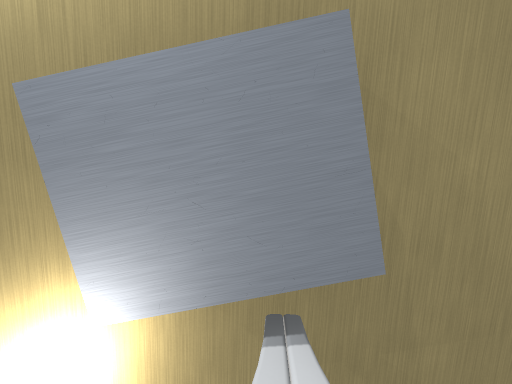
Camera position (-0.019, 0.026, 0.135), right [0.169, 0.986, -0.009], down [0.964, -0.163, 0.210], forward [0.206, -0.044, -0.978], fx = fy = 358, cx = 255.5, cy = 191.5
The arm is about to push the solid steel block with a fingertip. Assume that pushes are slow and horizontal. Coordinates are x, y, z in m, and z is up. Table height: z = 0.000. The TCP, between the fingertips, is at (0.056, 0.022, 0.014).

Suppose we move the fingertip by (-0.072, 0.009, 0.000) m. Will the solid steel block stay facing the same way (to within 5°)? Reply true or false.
false

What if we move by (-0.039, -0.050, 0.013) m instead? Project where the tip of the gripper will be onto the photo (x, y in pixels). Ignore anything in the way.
(111, 258)
